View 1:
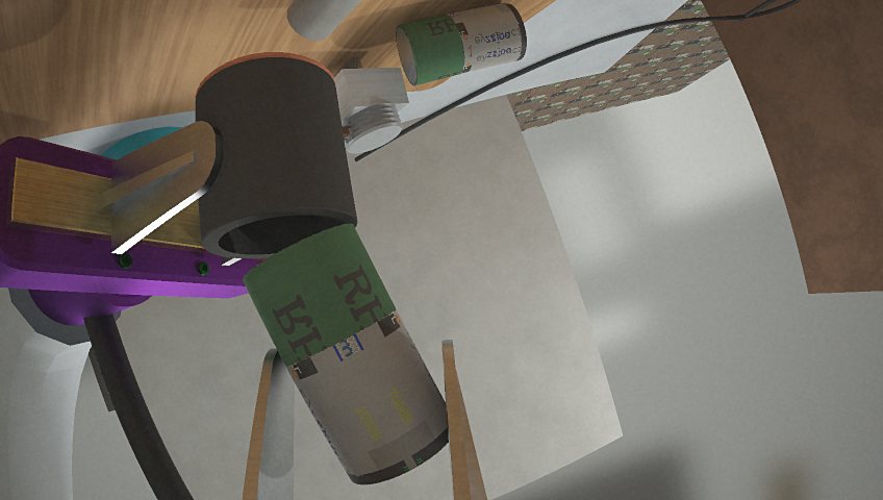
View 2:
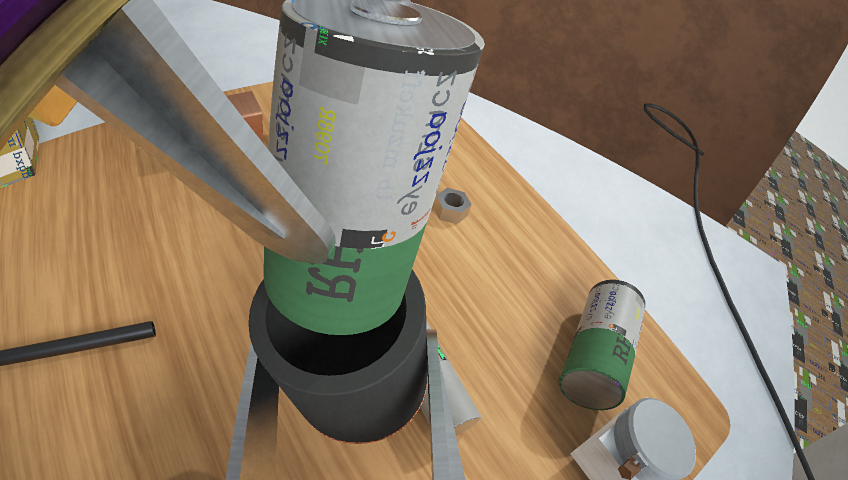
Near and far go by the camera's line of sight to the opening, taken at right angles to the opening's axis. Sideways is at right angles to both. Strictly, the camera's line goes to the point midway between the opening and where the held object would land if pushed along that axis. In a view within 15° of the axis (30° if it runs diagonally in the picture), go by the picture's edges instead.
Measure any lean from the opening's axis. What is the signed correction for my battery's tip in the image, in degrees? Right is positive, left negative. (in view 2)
17.8°
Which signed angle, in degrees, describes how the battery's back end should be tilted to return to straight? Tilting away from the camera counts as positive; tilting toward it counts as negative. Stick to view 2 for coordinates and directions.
-4.9°
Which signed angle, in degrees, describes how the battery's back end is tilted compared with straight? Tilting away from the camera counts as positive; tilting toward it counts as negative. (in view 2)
+4.9°
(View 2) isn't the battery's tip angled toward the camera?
yes
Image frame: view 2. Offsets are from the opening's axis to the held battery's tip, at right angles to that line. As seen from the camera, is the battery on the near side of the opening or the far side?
far
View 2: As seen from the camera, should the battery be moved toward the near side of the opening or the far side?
near
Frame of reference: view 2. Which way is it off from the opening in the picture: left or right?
Right
